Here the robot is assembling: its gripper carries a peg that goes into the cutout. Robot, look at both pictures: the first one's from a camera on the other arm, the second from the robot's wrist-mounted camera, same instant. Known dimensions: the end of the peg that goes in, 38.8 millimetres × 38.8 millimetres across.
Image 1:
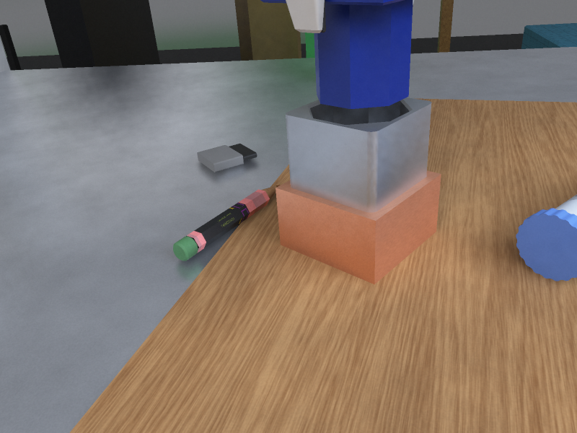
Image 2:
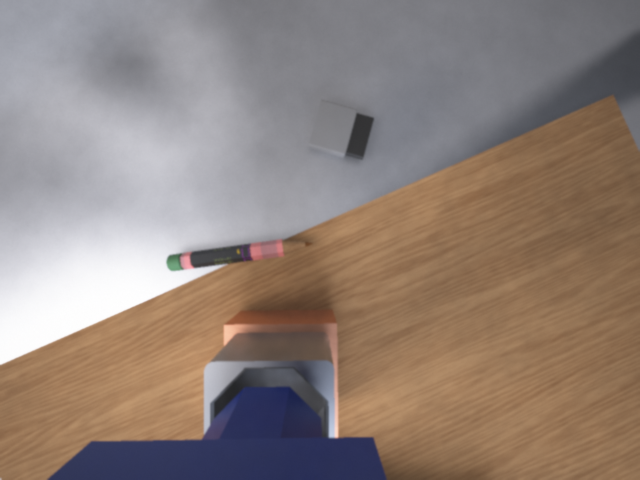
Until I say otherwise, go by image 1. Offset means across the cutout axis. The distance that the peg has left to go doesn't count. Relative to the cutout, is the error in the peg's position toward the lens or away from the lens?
Toward the lens

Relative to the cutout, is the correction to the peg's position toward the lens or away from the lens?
Away from the lens

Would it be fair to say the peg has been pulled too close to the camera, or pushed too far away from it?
pulled

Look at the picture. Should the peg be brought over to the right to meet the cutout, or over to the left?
left

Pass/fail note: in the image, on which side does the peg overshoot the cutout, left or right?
Right
